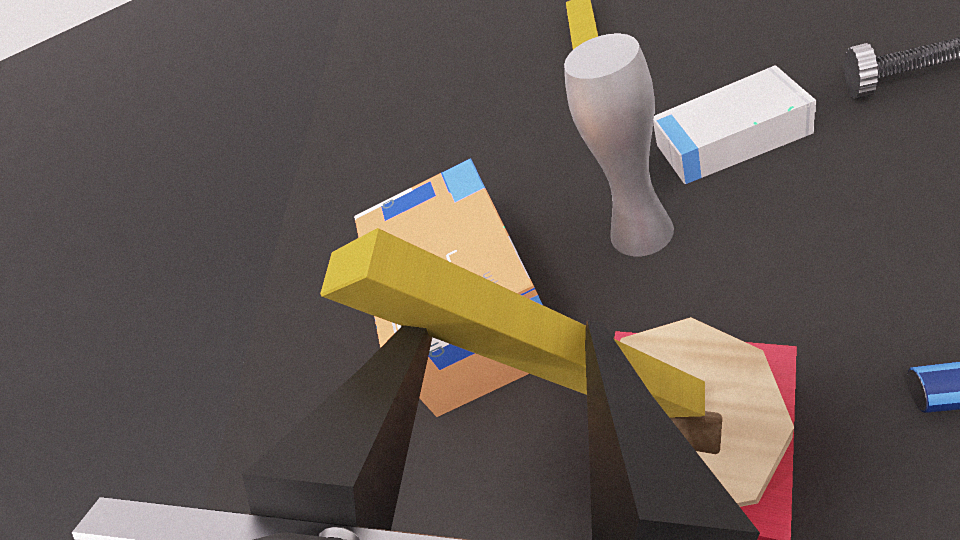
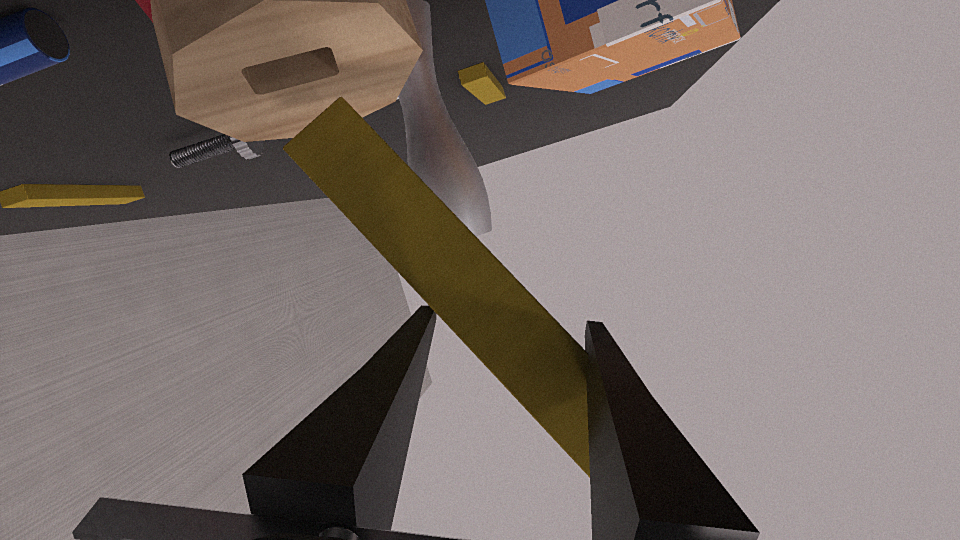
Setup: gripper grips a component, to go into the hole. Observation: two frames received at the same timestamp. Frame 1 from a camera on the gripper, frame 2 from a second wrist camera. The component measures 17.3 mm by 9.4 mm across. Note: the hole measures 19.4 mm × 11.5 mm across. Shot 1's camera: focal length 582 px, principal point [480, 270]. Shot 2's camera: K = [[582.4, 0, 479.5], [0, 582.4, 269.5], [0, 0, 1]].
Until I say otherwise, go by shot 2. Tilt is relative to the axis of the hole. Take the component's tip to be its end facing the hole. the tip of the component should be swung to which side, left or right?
right
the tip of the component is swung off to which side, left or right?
left
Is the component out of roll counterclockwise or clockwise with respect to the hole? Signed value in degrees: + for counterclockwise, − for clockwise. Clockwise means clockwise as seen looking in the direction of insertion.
6
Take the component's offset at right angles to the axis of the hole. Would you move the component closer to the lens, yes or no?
Yes
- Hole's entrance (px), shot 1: [684, 428]
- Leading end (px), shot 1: [676, 400]
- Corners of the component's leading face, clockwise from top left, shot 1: [650, 385], [705, 381], [706, 416], [649, 418]
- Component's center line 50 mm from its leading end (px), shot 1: [551, 348]
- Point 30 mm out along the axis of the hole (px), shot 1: [669, 410]
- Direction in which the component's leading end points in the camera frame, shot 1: [0.76, 0.36, 0.54]
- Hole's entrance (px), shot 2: [292, 71]
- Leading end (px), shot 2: [317, 128]
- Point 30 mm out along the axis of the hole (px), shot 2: [328, 196]
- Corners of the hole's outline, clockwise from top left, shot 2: [239, 69], [330, 45], [340, 74], [256, 96]
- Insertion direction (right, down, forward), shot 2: [-0.31, -0.94, 0.17]
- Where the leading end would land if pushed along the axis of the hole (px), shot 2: [303, 83]
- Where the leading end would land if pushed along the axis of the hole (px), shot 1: [682, 407]
